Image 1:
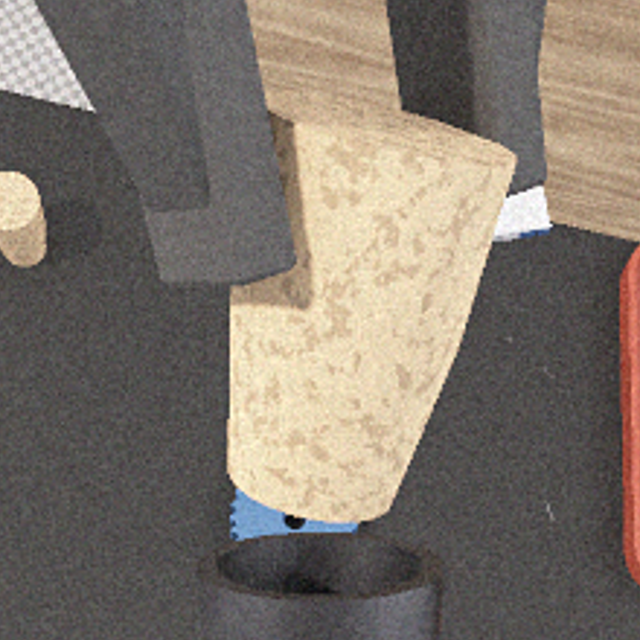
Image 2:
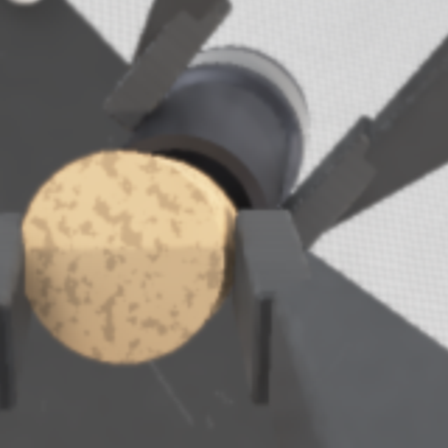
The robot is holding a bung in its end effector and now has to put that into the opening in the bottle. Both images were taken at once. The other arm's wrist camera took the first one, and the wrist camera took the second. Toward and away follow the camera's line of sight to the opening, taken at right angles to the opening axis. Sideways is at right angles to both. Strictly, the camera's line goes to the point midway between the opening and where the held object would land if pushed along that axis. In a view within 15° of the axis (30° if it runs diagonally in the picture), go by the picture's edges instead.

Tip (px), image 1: (310,483)
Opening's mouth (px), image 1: (320,563)
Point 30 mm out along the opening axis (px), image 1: (320,204)
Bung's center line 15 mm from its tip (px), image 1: (347,312)
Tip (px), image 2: (180,239)
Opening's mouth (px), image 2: (178,222)
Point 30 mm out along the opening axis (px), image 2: (129,317)
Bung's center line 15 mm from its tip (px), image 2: (152,248)
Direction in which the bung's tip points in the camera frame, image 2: [0.21, -0.10, 0.97]
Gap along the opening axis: 0.008 m
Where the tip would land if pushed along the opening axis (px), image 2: (191,218)
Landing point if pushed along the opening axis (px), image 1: (311,567)
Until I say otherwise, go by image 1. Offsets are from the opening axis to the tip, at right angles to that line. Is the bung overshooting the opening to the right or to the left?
left
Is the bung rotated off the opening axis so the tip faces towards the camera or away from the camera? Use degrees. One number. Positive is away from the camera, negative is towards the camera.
+11
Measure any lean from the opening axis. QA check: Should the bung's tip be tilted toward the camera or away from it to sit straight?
The tip should be tilted 11° toward the camera.
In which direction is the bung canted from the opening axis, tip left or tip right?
Left
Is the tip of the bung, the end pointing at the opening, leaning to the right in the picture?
No
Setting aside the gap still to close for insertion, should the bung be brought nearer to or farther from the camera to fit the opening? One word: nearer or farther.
farther
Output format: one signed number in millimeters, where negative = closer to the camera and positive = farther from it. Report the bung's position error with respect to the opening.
-1
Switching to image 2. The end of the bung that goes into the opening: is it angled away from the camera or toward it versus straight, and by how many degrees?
Away from the camera, 13°
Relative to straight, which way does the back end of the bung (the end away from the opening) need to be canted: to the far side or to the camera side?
Far side
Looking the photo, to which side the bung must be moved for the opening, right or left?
Left
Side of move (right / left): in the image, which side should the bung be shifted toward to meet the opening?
Left
